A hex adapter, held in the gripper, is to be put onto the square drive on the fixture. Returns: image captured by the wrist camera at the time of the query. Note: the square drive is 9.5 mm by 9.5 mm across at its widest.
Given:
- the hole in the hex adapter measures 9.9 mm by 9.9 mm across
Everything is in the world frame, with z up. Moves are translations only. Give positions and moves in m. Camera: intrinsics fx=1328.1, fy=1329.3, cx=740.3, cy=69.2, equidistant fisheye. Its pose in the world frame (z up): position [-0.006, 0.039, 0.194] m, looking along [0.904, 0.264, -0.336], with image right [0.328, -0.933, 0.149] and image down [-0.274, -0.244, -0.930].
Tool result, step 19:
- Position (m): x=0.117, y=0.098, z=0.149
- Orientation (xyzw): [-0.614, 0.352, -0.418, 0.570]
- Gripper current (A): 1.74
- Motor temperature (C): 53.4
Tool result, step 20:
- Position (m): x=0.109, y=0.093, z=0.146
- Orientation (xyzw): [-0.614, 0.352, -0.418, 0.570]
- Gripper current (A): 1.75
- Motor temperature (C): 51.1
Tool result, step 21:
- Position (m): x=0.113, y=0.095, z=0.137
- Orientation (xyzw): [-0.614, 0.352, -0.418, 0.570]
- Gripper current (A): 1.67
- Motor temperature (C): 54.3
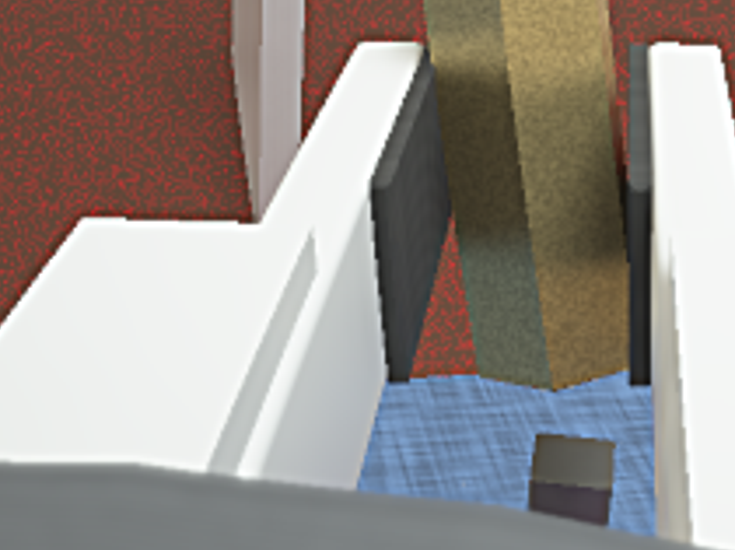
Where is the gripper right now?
x=0.113, y=0.095, z=0.137

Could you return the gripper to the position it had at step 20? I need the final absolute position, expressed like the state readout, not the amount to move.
x=0.109, y=0.093, z=0.146
